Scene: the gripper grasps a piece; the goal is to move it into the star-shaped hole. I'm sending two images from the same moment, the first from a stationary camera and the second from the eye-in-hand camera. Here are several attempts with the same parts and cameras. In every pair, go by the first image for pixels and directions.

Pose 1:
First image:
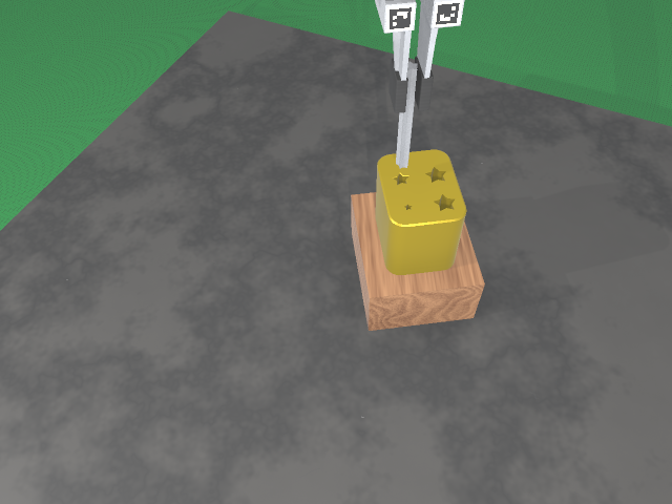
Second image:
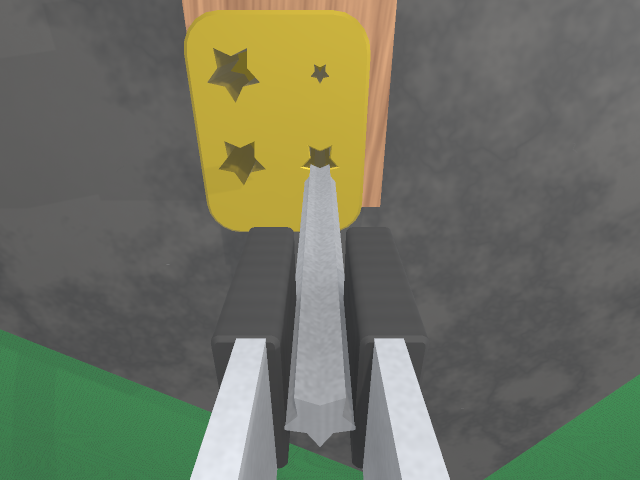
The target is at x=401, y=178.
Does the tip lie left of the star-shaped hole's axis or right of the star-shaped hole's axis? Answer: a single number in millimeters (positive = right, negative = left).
0
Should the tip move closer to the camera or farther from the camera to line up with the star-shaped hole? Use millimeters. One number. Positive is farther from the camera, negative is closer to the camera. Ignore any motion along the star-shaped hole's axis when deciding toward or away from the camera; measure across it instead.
0
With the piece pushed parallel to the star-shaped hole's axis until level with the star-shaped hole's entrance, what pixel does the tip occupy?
x=401, y=178
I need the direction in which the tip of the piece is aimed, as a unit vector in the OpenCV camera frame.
[0.03, 0.58, 0.81]

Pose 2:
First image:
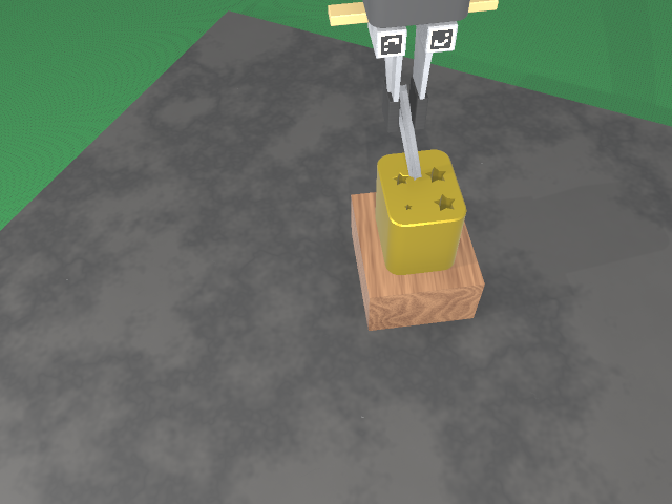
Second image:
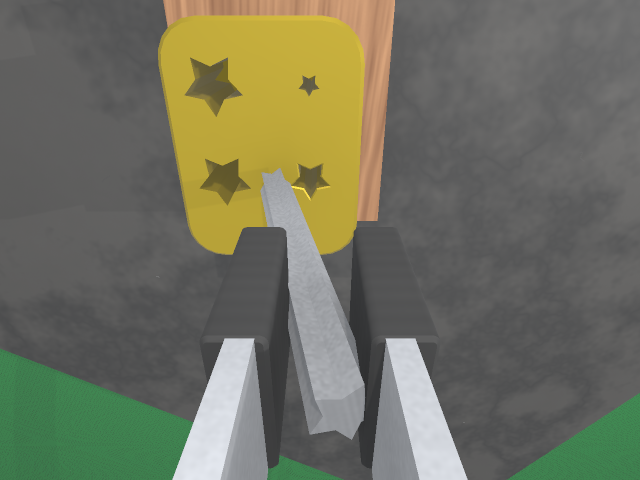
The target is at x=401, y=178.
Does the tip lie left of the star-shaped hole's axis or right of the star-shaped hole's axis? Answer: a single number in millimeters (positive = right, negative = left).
11
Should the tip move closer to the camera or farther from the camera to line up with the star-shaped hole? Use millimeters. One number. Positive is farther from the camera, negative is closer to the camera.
-3
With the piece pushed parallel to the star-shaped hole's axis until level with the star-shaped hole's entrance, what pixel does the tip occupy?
x=415, y=177
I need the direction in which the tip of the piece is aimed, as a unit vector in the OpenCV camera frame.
[0.23, 0.53, 0.82]

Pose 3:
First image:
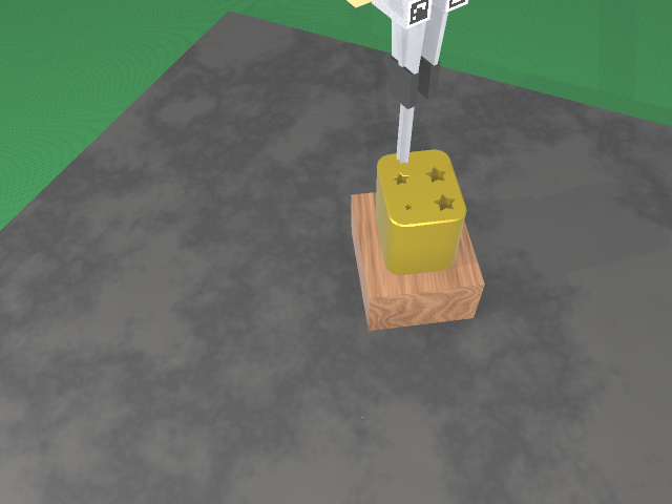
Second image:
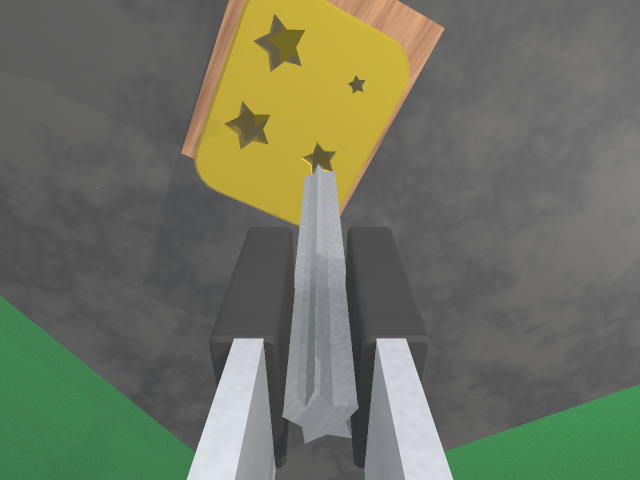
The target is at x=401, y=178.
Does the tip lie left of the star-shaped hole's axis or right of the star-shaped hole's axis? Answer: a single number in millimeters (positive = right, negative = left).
0
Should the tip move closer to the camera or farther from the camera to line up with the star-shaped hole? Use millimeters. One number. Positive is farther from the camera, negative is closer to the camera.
1
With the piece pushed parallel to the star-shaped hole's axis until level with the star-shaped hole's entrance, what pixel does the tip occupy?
x=401, y=179
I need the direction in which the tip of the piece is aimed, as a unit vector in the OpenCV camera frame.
[0.03, 0.58, 0.82]

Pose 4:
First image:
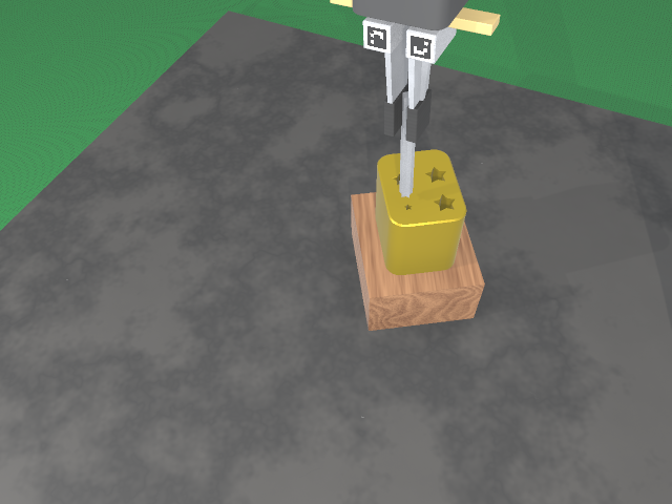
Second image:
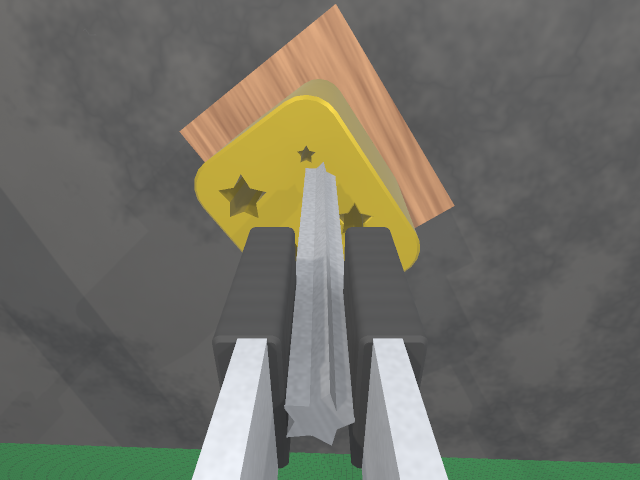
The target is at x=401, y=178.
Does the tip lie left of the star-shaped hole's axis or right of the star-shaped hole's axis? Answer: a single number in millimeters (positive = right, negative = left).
5
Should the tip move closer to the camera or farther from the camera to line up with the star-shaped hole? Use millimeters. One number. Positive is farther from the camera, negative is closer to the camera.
22
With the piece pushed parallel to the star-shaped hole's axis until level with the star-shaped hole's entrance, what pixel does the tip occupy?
x=405, y=200
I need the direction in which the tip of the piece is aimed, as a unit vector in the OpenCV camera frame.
[0.07, 0.63, 0.77]

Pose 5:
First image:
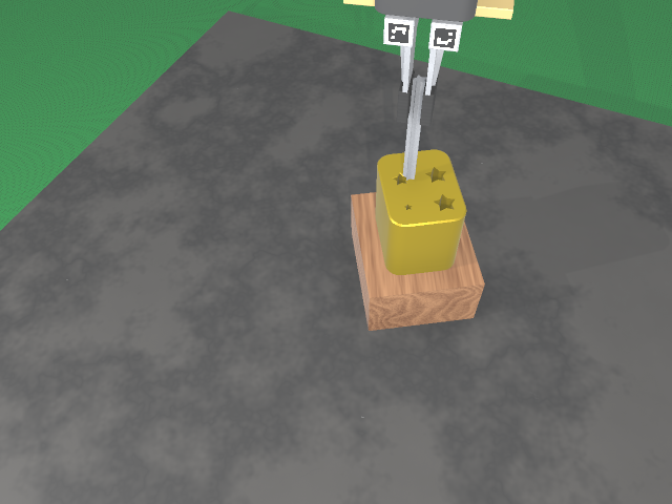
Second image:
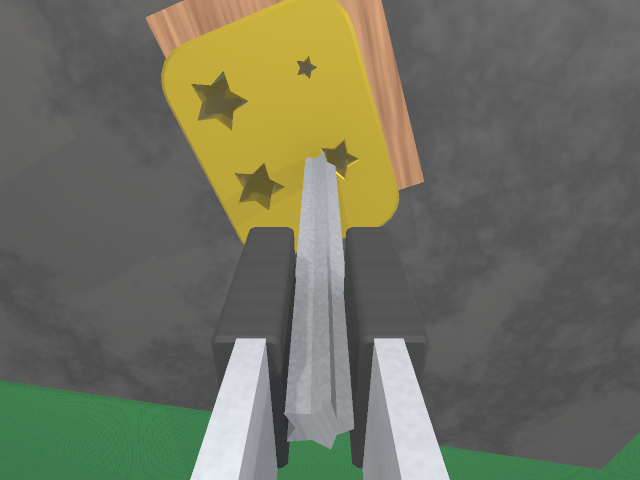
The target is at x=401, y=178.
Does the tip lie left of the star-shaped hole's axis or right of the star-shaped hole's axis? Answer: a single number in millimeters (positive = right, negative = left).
6
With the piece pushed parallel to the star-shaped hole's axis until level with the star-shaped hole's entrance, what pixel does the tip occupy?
x=409, y=179
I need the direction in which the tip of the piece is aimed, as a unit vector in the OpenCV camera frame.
[0.02, 0.62, 0.79]
